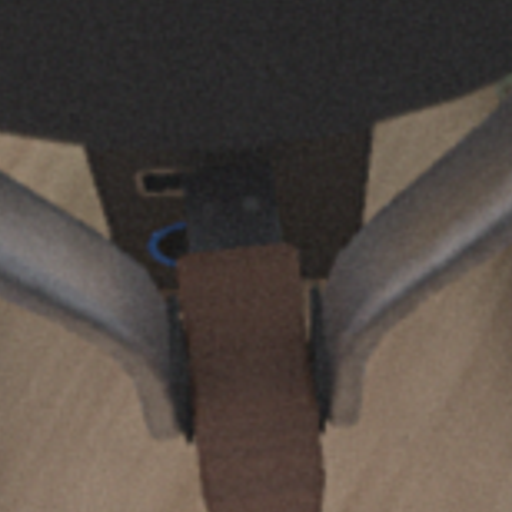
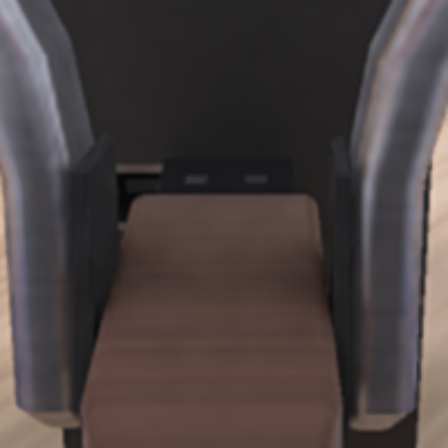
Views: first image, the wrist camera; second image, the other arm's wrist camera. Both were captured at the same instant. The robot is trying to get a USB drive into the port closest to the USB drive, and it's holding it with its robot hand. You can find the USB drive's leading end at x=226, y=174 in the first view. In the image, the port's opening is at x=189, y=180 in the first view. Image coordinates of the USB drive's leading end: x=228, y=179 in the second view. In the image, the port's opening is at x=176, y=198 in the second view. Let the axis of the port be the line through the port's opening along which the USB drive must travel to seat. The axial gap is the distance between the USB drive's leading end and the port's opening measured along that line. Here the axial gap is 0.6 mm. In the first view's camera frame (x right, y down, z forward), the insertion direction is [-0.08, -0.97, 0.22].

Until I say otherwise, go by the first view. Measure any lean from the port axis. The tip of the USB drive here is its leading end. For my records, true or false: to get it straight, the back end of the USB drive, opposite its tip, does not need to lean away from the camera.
True
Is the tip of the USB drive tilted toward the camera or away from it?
toward
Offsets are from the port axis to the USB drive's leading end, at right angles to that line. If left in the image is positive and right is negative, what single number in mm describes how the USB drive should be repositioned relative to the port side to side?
+4.9 mm
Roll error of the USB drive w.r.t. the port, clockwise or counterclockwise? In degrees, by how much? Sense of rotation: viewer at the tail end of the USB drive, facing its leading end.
0°
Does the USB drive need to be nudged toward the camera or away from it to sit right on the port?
Away from it
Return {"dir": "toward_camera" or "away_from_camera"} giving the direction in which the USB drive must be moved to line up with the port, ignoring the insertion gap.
{"dir": "away_from_camera"}
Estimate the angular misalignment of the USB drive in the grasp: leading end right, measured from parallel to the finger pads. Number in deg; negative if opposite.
-2
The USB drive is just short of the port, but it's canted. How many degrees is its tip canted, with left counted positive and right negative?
+3°
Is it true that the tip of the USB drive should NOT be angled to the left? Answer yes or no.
yes
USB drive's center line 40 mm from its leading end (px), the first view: x=261, y=466
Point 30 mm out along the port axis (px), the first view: x=202, y=393
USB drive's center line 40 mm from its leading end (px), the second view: x=214, y=411
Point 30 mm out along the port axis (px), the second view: x=130, y=345
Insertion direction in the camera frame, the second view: [0.00, -0.37, 0.93]
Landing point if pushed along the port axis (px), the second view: x=228, y=177
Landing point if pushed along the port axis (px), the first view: x=226, y=170
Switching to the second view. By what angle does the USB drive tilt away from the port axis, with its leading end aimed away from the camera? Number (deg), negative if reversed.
-1
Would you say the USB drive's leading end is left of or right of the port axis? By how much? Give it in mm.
Right, 4.3 mm
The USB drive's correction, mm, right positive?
-4.3 mm
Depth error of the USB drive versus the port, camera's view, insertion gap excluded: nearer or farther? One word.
nearer
